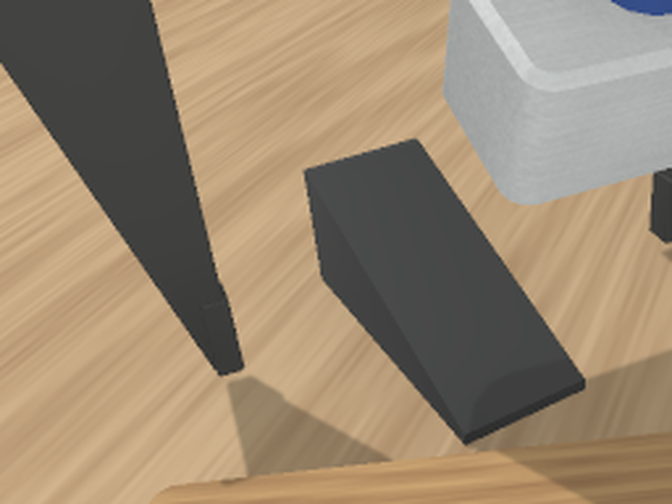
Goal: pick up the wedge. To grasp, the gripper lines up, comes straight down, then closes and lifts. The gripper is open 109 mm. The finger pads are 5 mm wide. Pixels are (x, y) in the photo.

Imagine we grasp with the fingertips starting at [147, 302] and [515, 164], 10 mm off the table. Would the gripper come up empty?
Yes.
